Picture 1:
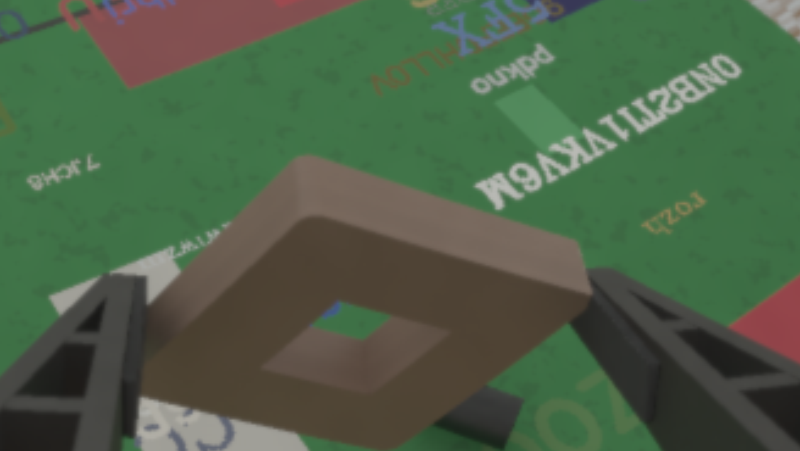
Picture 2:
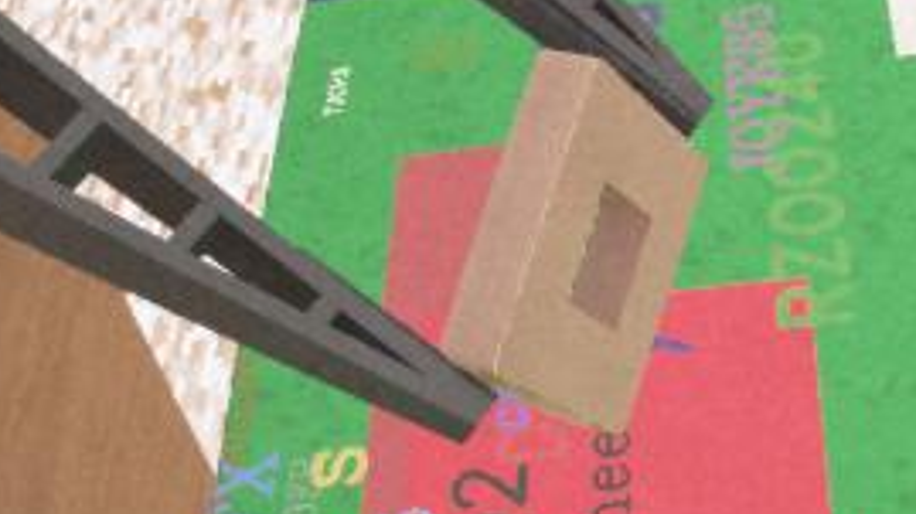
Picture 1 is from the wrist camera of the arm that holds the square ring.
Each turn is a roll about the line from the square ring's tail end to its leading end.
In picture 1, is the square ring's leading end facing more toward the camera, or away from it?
away

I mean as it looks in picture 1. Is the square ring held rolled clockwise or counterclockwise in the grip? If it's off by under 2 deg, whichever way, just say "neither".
clockwise
